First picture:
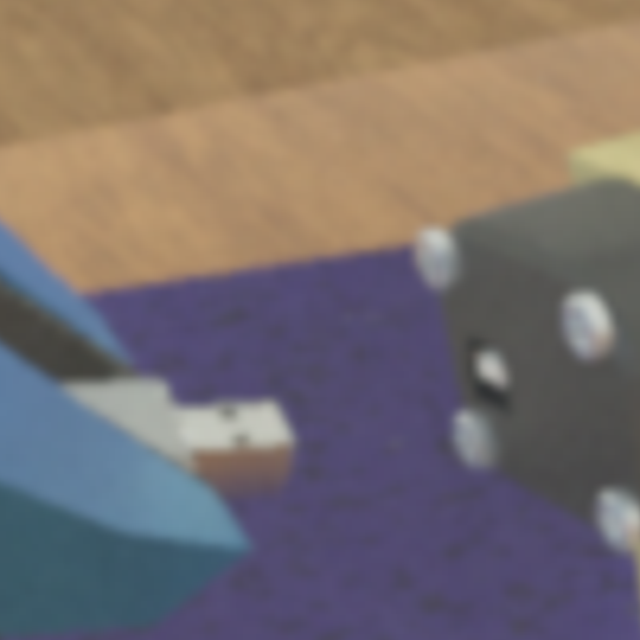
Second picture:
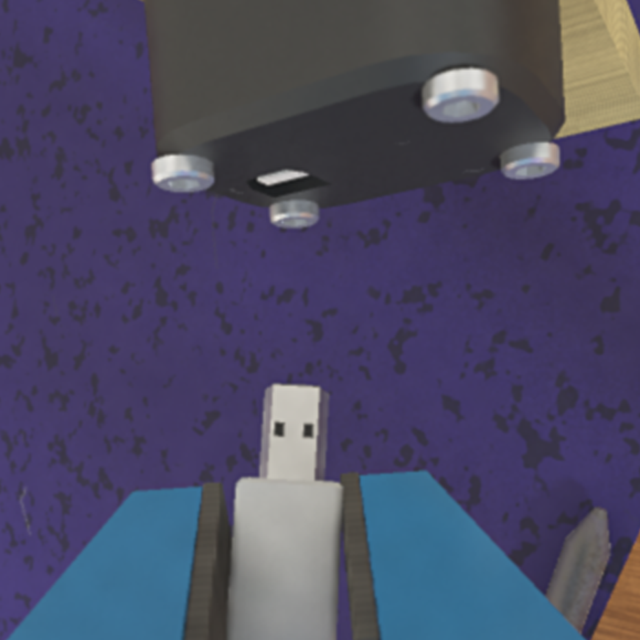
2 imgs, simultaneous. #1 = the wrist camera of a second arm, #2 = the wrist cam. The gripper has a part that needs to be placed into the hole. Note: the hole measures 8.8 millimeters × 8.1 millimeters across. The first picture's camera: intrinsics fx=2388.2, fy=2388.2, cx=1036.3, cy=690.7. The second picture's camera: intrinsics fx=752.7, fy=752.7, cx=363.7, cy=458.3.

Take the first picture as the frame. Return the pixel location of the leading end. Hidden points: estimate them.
(277, 445)
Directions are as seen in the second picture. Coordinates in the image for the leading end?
(297, 391)
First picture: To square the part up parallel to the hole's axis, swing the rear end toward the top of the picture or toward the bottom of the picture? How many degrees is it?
Down, 13 degrees
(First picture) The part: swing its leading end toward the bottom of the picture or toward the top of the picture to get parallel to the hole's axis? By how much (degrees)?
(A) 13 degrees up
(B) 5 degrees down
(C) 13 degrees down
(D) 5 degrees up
A
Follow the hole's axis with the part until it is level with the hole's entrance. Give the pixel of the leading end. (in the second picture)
(282, 185)
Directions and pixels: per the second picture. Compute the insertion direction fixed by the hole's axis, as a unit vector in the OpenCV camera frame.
[-0.07, -1.00, -0.06]
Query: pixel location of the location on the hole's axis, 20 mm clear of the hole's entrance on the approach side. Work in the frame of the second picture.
(296, 346)
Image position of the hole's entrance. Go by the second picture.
(284, 183)
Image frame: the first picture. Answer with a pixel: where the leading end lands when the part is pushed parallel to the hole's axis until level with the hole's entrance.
(485, 376)
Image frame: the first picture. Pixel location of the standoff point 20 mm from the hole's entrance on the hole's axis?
(326, 427)
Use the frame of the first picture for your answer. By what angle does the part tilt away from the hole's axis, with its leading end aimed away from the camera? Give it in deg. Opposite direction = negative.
6
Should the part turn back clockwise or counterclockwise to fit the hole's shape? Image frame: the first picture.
counterclockwise
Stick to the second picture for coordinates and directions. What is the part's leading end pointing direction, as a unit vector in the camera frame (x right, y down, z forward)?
[0.04, -0.99, 0.17]
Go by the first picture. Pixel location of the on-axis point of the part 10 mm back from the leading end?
(187, 452)
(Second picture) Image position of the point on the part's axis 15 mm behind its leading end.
(290, 509)
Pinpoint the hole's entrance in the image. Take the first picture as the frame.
(486, 374)
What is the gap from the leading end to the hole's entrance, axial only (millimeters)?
25.7 mm
